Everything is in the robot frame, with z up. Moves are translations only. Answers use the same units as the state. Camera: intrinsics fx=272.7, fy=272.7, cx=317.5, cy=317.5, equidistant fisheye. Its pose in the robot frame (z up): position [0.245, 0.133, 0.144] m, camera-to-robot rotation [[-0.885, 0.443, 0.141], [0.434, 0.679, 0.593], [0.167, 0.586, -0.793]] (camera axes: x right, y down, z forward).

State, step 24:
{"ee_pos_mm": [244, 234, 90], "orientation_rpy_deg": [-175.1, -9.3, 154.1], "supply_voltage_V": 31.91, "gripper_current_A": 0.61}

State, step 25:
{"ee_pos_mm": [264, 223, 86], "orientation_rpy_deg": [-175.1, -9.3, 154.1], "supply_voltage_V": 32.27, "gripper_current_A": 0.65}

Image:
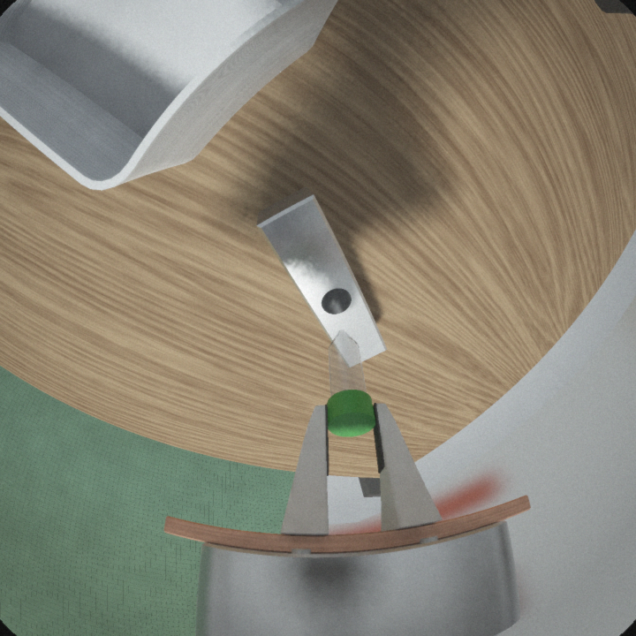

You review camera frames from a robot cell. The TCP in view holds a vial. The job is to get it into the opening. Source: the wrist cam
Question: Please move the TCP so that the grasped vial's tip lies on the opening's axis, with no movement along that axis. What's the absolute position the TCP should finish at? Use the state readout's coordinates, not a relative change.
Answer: [260, 213, 86]
